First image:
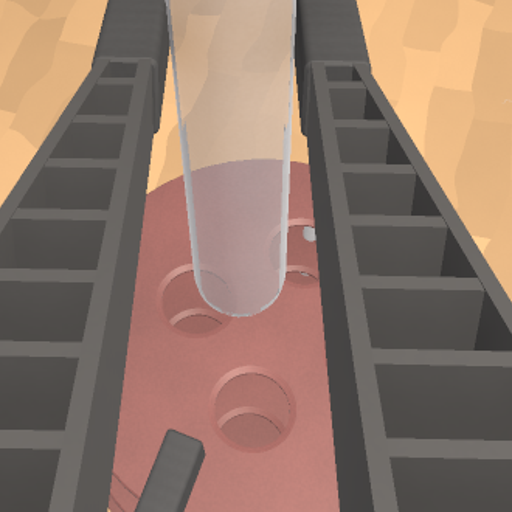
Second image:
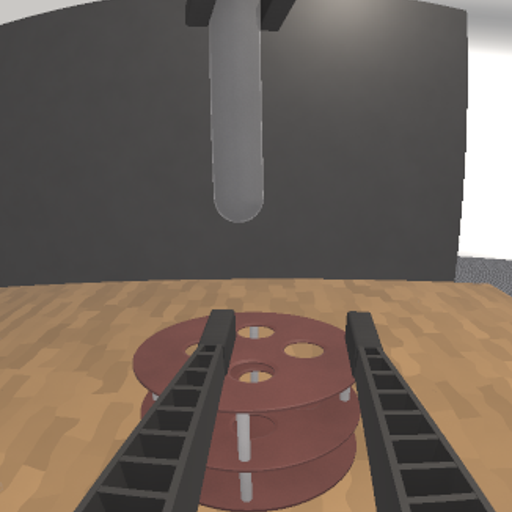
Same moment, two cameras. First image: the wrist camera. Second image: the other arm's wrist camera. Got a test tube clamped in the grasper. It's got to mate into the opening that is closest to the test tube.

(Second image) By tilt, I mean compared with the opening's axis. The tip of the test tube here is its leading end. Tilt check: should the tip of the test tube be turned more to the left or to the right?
left

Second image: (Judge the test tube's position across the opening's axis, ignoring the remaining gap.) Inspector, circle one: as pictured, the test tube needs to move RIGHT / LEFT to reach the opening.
Right

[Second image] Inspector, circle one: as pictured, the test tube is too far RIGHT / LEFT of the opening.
Left

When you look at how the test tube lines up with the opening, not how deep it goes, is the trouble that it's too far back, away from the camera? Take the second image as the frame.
No

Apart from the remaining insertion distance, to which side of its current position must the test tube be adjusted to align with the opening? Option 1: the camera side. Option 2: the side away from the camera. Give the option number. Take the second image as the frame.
2

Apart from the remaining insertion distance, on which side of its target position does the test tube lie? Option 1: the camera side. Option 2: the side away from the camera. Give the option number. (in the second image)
1
